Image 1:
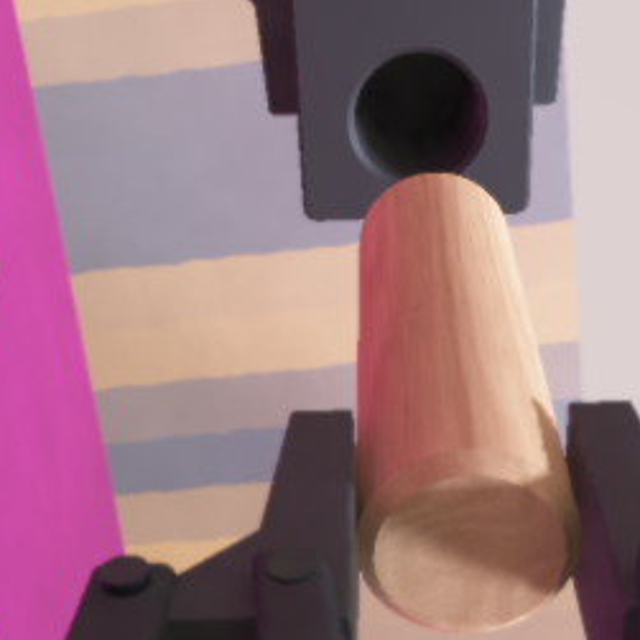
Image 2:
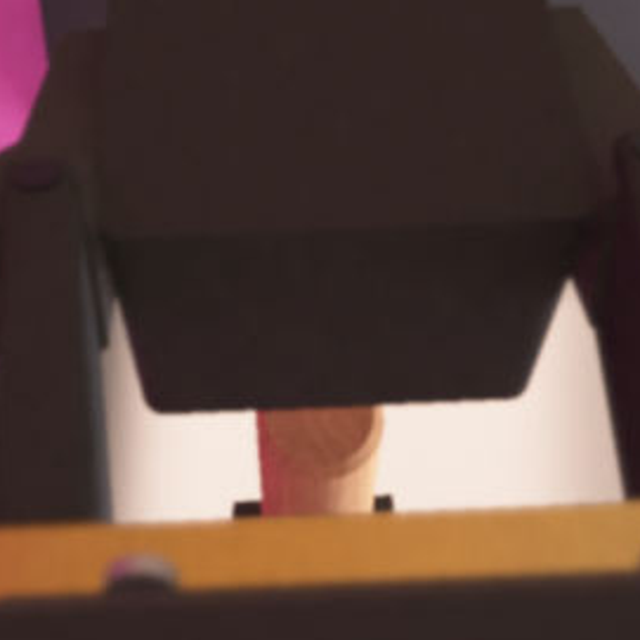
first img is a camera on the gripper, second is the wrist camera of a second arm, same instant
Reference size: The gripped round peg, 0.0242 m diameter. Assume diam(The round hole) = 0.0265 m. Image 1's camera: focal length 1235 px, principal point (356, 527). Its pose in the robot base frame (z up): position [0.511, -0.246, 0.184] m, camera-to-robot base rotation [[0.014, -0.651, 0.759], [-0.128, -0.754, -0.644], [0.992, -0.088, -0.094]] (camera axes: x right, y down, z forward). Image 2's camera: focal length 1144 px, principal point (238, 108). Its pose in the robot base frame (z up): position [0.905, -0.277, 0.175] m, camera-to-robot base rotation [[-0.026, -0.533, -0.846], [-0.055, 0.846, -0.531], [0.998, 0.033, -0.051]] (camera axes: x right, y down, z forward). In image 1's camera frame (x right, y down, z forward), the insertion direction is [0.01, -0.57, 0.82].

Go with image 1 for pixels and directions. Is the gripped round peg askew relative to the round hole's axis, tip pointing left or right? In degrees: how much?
0°
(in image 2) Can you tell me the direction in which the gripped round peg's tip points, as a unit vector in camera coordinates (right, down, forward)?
[-0.04, -0.61, -0.79]
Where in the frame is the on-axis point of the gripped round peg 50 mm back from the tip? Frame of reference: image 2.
(316, 503)
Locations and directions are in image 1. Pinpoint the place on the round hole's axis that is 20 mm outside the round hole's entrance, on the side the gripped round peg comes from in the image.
(421, 151)
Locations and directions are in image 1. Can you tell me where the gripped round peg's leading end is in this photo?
(432, 241)
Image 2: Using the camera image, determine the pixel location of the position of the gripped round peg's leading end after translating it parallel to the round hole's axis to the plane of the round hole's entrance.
(326, 222)
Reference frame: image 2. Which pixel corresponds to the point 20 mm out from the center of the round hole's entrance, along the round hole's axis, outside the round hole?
(323, 291)
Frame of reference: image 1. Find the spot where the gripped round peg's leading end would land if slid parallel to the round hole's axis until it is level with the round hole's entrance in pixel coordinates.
(418, 120)
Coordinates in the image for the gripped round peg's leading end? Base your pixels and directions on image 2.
(319, 412)
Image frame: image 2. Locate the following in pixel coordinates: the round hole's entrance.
(325, 222)
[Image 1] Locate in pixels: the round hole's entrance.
(418, 120)
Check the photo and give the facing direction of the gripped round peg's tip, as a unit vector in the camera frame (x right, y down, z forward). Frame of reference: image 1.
[0.01, -0.57, 0.82]
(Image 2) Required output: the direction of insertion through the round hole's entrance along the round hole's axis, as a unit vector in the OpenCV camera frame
[-0.04, -0.61, -0.79]
